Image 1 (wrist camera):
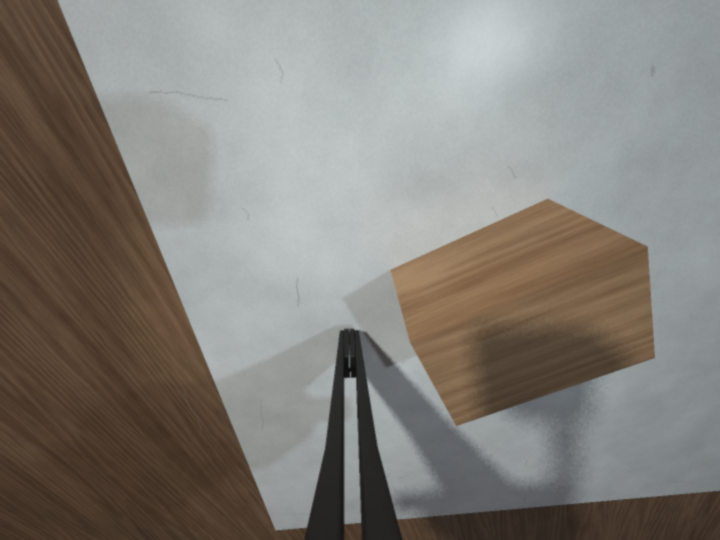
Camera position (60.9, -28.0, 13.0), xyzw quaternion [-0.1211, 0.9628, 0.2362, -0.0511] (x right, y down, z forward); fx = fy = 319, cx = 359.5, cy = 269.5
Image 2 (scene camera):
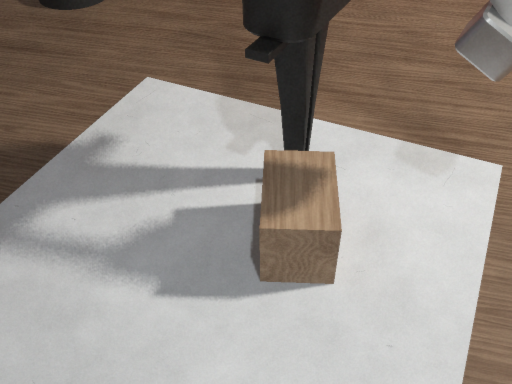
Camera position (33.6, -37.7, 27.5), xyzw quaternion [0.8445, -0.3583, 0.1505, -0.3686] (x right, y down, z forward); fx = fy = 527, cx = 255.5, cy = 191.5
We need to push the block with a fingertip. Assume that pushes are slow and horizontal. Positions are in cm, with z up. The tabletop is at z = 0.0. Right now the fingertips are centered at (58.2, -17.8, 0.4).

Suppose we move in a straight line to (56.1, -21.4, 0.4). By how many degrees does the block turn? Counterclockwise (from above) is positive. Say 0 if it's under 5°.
-13
